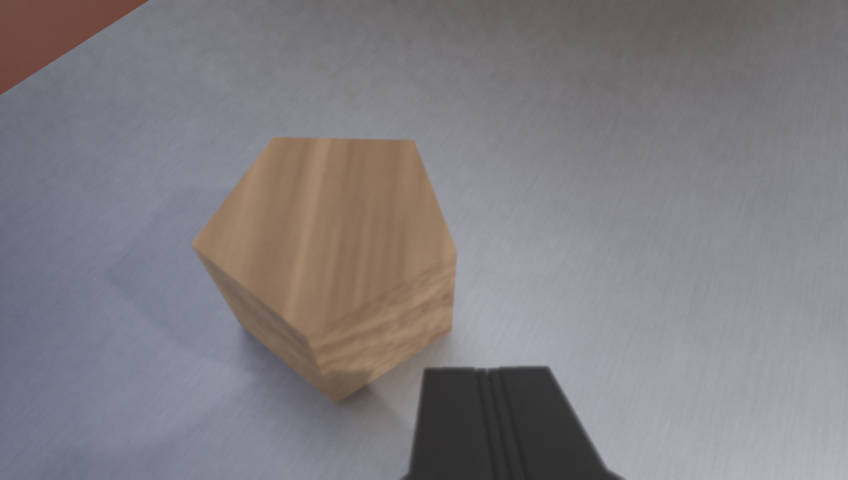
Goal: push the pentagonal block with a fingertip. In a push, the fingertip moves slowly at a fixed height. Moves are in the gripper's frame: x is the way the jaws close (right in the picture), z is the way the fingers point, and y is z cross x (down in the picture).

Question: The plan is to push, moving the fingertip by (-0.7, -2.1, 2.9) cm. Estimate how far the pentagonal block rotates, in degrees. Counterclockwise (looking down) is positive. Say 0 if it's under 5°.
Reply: 25

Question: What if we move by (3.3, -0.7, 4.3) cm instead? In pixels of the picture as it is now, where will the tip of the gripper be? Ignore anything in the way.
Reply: (603, 278)
